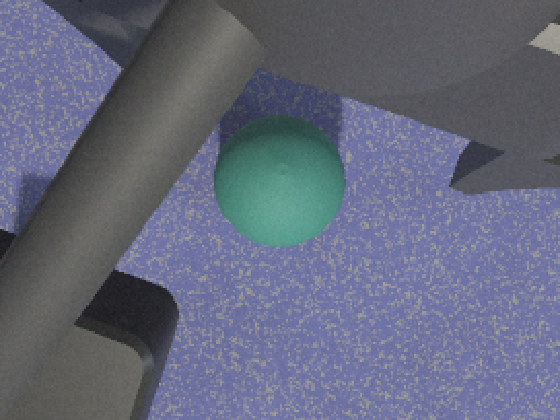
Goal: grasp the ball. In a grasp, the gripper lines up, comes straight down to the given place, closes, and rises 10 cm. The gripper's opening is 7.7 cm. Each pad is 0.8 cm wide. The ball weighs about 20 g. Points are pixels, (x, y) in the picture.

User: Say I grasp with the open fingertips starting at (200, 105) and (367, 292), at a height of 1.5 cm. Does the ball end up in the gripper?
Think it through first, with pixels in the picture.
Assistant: Way in: clear.
The fingers overlap it by 2.5 cm from their tips.
Width at the pads: 3.9 cm
Once gripped, the pads press on it head-on.
Weight: about 20 g
Center of mass: (279, 180), 0.2 cm horizontally from the middle of where it's gripped
The pads can hold that.
Answer: Yes.
